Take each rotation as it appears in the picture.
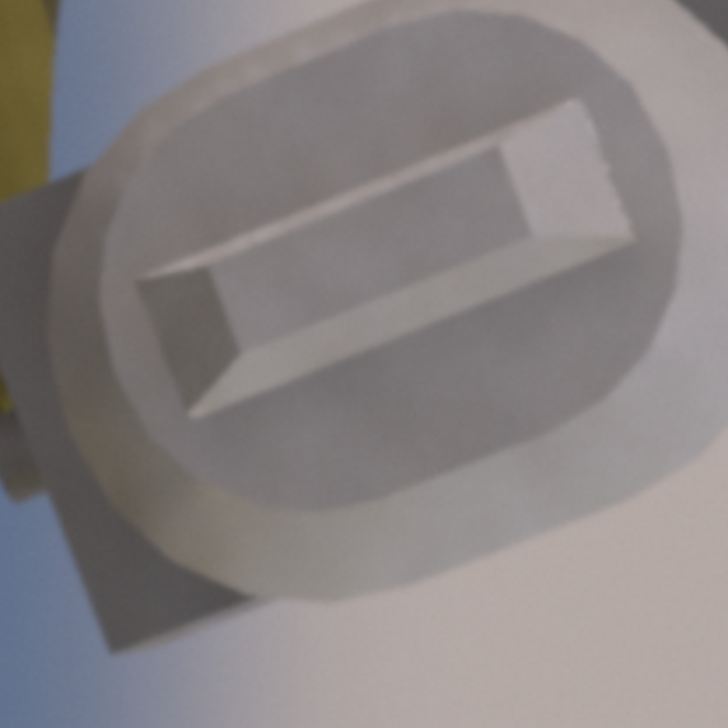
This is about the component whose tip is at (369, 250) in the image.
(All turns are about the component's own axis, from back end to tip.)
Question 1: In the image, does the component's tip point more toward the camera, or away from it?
Toward
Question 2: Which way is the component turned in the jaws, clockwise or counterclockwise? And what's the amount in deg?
Counterclockwise, 16°
